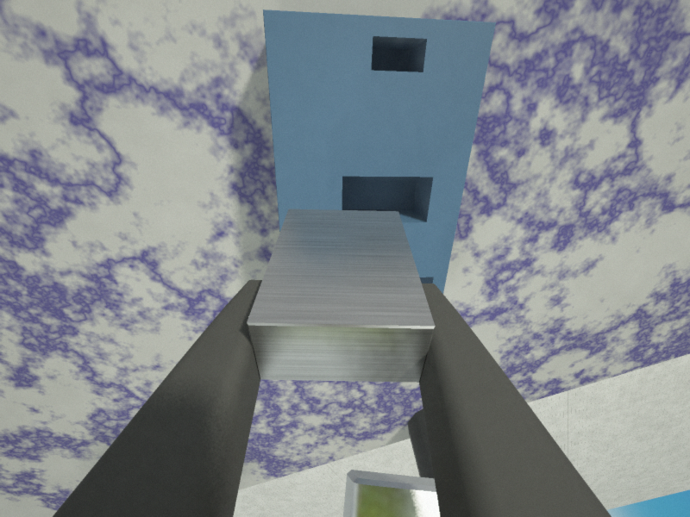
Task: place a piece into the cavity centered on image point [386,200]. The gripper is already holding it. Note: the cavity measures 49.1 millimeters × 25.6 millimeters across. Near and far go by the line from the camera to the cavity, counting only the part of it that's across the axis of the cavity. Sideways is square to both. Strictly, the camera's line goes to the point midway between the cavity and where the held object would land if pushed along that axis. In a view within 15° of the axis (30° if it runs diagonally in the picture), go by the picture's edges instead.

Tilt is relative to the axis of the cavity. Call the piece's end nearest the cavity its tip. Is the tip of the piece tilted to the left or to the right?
The tip is tilted to the right.
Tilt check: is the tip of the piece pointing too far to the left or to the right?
right
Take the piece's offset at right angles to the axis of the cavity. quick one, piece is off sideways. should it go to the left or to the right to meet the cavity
to the right
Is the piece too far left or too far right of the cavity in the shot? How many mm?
Left, 26.3 mm
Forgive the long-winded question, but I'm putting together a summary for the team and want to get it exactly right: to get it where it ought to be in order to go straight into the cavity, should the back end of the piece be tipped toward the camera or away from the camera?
Toward
